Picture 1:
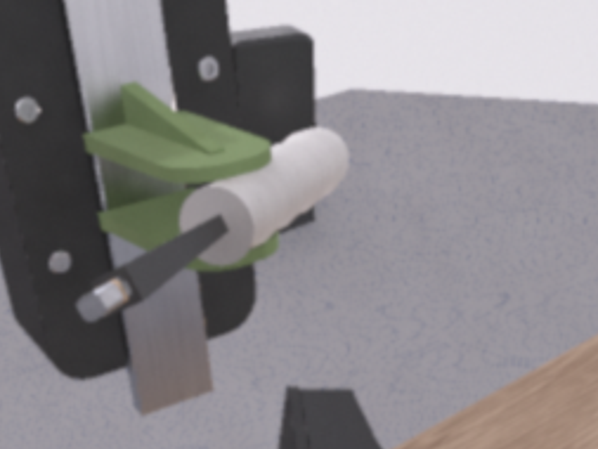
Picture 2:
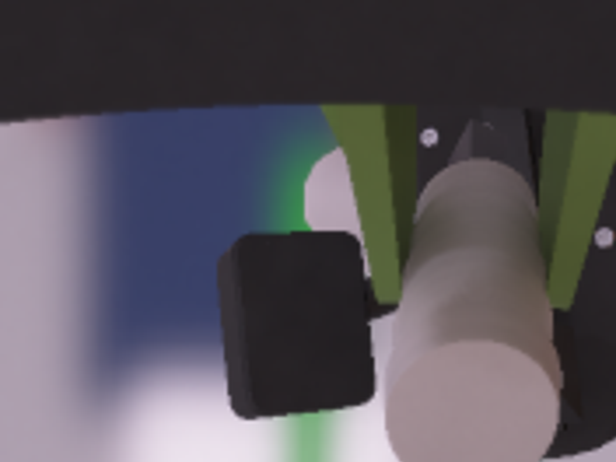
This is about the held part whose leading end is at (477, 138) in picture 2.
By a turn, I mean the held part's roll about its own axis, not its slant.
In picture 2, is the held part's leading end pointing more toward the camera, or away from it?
away
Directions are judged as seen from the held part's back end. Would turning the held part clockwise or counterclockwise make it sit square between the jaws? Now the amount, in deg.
counterclockwise, 25°
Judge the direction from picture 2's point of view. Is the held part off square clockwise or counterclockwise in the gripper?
clockwise
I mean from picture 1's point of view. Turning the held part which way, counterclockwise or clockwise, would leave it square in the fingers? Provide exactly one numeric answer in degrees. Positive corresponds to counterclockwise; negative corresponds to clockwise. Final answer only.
-25
